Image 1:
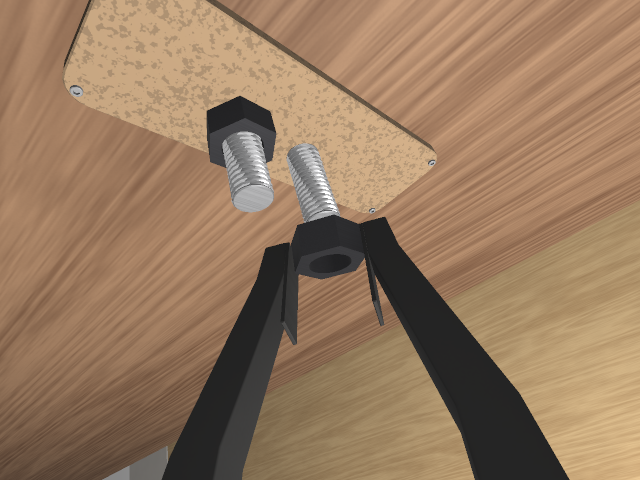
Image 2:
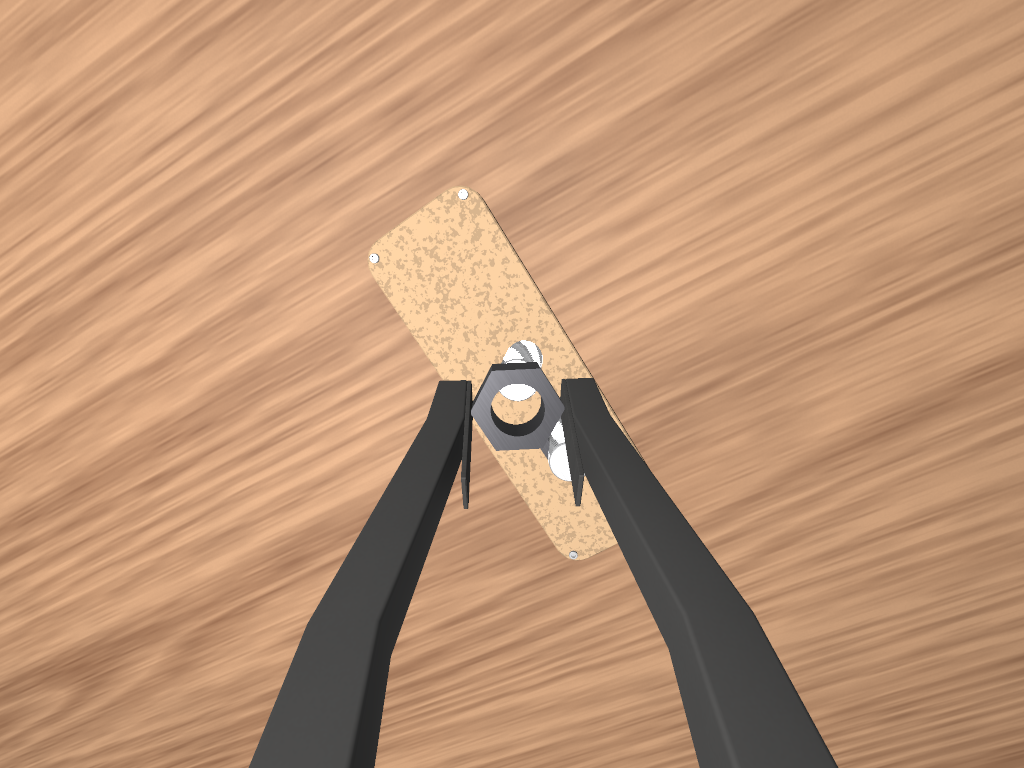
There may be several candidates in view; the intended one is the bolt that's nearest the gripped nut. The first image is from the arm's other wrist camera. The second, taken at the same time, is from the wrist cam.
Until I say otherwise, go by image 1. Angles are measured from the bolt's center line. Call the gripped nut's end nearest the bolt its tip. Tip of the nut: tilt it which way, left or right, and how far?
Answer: 6° to the left

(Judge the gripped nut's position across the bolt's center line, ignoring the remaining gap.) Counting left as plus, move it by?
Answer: -0.8 mm

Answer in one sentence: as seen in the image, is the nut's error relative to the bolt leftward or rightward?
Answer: Its error is leftward.

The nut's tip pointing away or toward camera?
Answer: toward

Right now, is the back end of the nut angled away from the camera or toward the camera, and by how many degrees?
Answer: Away from the camera, 3 degrees

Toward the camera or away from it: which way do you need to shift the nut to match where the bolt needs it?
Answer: Away
